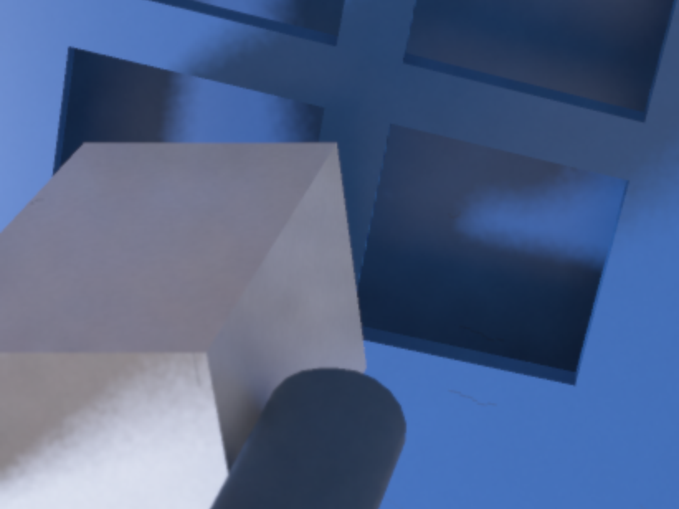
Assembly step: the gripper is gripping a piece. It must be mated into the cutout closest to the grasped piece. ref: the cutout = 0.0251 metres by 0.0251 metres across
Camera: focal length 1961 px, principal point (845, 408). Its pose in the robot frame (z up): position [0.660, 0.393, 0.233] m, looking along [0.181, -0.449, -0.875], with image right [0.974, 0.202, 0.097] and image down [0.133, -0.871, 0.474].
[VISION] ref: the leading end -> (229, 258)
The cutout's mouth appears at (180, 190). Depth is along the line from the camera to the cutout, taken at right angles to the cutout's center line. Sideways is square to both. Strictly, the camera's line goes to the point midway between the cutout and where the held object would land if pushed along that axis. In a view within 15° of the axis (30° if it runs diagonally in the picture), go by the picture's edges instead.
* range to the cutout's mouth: 21.5 cm
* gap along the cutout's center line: 0.007 m
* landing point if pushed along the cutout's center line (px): (240, 232)
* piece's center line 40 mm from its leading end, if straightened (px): (144, 452)

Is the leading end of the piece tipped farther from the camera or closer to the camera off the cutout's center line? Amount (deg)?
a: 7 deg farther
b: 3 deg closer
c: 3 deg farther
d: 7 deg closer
b

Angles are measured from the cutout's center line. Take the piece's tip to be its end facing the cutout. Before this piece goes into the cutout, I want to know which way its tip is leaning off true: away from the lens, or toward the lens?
Toward the lens

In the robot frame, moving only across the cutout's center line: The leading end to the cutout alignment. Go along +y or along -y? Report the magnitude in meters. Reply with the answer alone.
+y, 0.004 m

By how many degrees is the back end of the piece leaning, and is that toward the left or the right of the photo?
5°, toward the left.

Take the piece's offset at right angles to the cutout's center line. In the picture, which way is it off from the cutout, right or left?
right

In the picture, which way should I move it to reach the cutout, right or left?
left

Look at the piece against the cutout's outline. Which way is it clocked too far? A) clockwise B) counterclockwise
B

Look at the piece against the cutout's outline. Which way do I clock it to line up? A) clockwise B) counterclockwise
A

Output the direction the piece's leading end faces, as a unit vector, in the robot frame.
[0.09, 0.03, -1.00]

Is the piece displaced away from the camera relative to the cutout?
Yes

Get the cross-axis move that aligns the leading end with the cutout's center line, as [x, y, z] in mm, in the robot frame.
[-6.2, 3.8, 0.0]
